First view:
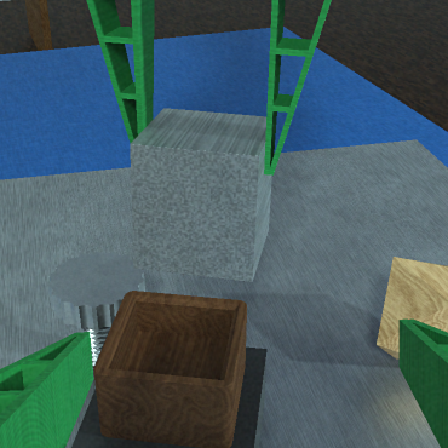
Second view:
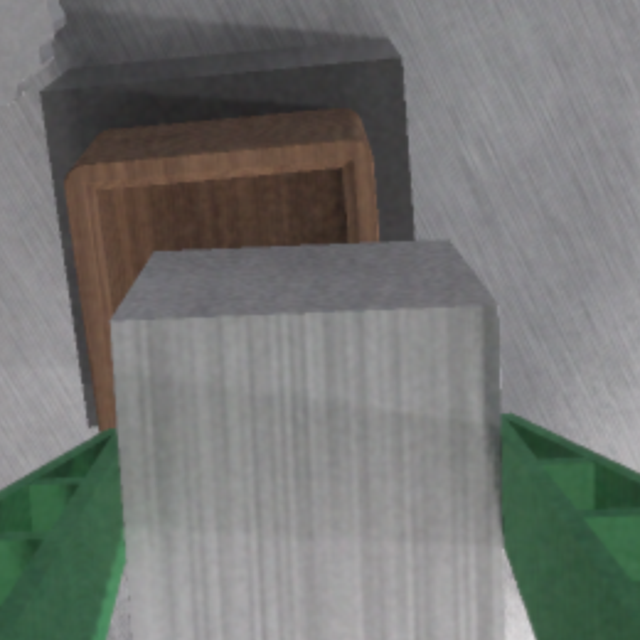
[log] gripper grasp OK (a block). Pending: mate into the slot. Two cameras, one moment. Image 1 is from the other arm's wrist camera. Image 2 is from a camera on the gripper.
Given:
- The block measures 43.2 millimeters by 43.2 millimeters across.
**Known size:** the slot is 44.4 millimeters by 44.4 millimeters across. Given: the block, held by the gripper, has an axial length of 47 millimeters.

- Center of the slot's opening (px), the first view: (174, 334)
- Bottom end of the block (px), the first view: (205, 247)
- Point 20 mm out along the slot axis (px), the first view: (173, 295)
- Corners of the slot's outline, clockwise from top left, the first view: (135, 297), (234, 306), (220, 376), (108, 365)
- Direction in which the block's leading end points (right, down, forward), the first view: [-0.03, 0.90, 0.44]
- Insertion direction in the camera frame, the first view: [-0.01, 0.85, 0.52]
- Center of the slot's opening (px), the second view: (231, 299)
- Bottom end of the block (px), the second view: (307, 388)
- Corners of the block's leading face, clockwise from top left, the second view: (154, 251), (448, 239), (455, 520), (171, 531)
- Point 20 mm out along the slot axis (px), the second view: (226, 335)
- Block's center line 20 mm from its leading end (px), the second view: (309, 428)
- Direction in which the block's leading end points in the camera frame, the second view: [0.01, -0.16, 0.99]
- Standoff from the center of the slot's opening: 44.9 mm
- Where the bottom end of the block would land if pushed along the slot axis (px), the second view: (304, 298)
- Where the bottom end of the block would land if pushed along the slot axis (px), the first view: (205, 338)
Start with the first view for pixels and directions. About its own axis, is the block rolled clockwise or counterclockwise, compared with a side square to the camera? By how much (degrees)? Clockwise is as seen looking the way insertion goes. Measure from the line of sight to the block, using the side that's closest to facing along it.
12 degrees clockwise
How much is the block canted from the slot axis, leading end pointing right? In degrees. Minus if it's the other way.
-1
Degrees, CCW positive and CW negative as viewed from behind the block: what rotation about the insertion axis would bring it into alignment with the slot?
3°
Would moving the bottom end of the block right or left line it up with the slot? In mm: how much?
12.7 mm left
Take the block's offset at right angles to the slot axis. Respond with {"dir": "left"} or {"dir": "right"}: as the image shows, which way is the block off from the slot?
{"dir": "right"}
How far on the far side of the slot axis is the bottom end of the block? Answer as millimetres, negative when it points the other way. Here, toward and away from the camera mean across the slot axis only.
-3.5
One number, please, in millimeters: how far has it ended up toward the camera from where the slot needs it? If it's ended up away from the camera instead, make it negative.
+3.5 mm
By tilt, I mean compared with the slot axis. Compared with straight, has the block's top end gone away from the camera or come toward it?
Away
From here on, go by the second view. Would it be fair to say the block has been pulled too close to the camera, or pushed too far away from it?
pulled
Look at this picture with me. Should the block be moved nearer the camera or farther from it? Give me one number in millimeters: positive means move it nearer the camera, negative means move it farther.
-0.9 mm
